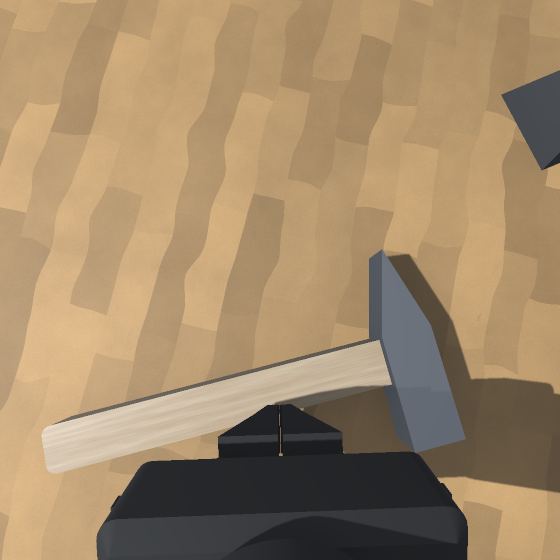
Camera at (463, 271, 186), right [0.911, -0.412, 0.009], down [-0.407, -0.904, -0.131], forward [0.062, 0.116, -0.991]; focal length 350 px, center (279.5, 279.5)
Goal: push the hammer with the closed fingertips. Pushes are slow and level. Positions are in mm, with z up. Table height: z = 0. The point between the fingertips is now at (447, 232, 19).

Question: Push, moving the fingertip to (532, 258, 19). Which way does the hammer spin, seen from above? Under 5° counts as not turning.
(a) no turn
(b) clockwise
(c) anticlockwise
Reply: b

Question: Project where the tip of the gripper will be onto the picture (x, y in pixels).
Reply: (419, 291)

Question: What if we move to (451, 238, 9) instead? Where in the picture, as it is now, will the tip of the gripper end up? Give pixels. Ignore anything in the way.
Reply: (283, 398)
